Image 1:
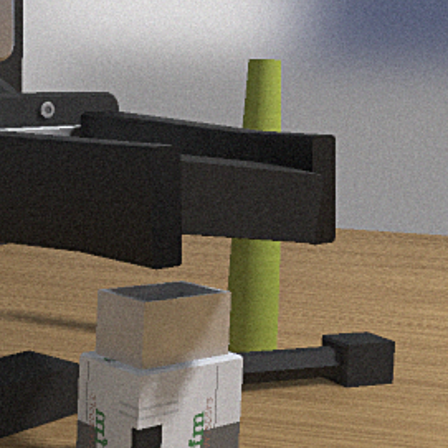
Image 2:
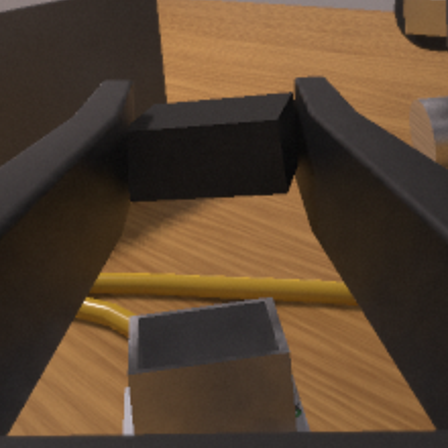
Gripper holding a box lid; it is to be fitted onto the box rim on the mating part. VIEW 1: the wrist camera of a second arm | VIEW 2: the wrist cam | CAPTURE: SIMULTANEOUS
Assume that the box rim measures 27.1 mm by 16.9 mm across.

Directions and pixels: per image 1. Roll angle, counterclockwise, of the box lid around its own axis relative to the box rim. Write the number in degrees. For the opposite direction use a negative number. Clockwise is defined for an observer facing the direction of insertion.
-19
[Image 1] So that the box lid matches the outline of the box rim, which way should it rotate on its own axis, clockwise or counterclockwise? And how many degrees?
19 degrees counterclockwise
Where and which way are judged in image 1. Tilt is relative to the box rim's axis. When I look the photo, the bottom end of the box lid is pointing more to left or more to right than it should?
left
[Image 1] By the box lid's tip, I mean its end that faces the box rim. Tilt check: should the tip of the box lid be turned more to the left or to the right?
right
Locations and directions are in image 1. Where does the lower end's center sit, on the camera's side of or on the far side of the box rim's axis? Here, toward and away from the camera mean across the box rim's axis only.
camera's side
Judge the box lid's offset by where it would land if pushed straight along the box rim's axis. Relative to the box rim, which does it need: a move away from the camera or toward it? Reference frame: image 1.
away
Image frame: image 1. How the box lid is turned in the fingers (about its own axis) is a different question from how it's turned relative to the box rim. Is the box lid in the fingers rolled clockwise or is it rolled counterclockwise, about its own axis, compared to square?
clockwise
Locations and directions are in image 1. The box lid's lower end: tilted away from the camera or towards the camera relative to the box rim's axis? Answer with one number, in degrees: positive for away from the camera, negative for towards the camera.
+1
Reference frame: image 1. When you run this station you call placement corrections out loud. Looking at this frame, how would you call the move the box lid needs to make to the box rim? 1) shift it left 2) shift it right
1
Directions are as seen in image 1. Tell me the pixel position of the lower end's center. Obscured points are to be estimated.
[221, 229]
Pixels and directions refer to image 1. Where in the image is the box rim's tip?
[165, 290]
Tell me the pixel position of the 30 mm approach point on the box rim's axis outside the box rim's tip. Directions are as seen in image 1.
[170, 164]
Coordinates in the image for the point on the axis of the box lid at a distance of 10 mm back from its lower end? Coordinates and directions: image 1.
[227, 183]
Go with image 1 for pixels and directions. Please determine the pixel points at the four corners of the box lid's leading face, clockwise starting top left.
[132, 216], [263, 226], [314, 244], [171, 234]
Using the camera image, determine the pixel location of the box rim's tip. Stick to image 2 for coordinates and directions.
[205, 333]
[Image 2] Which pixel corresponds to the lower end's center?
[219, 179]
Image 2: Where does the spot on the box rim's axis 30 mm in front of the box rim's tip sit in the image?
[189, 169]
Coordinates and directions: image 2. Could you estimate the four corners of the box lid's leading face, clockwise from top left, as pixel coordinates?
[163, 166], [302, 157], [288, 194], [130, 203]
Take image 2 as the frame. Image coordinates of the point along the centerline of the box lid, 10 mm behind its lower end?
[212, 132]
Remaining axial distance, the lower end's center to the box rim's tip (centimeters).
1.78 cm
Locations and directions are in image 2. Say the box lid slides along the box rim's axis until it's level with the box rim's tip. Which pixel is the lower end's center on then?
[227, 260]
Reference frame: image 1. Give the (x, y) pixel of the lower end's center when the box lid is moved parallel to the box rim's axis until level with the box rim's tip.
[217, 312]
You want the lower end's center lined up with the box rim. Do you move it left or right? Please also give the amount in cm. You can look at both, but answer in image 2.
0.56 cm left
